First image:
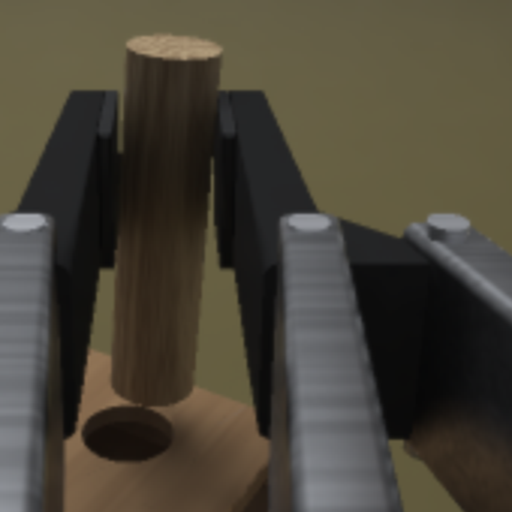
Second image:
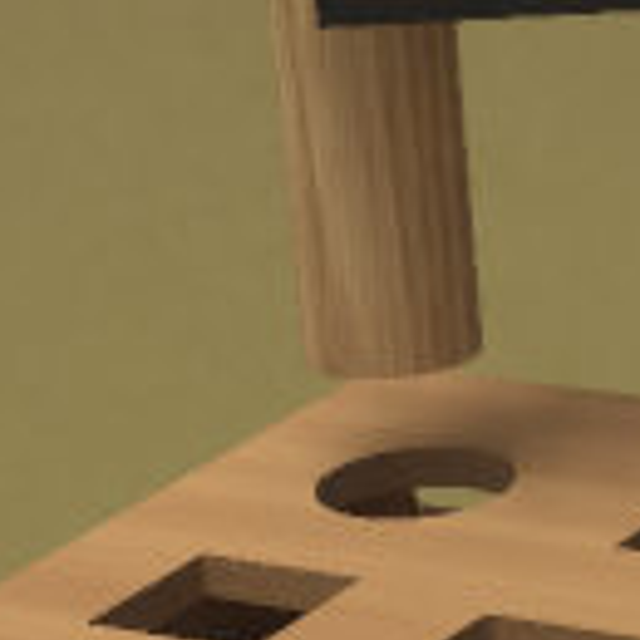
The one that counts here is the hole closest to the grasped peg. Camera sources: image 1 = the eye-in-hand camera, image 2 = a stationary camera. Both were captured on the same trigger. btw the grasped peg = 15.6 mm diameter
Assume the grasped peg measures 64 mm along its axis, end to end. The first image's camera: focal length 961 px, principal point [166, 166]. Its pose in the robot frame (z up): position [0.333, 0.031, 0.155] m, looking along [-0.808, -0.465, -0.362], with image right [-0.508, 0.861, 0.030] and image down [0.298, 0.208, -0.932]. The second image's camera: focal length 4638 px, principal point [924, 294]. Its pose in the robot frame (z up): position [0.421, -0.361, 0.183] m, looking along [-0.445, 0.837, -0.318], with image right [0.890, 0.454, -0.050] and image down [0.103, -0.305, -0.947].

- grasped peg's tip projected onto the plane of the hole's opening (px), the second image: [403, 466]
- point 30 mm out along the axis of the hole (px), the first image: [130, 292]

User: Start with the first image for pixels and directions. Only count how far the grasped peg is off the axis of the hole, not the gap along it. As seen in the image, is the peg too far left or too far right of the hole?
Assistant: Too far right

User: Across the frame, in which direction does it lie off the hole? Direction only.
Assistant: right
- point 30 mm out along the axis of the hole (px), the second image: [385, 151]
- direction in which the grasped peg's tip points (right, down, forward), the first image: [-0.06, 0.93, 0.36]
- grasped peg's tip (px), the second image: [393, 352]
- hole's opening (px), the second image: [415, 482]
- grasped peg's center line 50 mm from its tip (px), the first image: [168, 129]
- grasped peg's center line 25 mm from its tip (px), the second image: [368, 73]

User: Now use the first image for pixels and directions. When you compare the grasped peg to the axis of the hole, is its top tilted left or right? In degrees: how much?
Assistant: right, 2°

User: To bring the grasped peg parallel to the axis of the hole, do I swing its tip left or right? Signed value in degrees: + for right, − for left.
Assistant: 2

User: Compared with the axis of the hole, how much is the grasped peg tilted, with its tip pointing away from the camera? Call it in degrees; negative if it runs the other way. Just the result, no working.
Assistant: 0
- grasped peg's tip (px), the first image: [152, 382]
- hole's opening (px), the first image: [127, 432]

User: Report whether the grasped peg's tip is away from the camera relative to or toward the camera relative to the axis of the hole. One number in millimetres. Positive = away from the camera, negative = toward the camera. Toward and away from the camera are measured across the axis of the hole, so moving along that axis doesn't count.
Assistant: 1
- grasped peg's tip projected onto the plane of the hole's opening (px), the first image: [150, 429]
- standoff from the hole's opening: 11 mm
